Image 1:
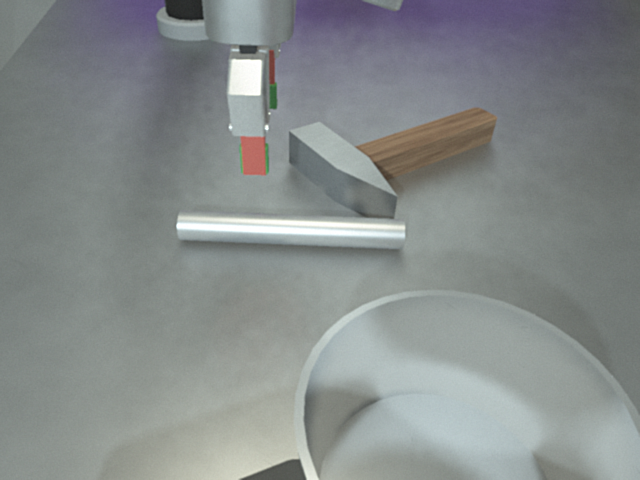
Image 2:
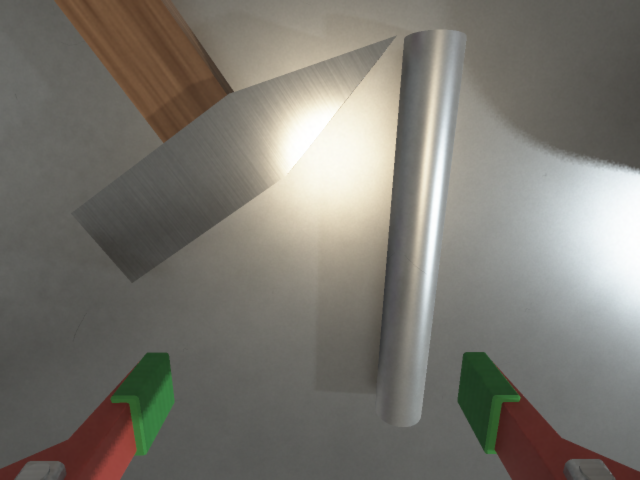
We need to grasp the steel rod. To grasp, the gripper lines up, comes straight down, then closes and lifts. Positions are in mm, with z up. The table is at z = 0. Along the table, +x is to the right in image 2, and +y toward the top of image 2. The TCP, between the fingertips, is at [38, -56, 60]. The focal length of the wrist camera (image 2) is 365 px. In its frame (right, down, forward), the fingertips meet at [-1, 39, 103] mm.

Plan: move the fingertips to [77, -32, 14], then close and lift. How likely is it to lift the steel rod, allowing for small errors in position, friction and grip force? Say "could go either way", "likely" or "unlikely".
could go either way

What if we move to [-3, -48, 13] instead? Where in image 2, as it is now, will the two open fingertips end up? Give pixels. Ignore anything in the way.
[110, 288] and [314, 288]

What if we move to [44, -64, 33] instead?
[220, 350] and [446, 350]

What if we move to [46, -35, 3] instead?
[238, 248] and [432, 249]
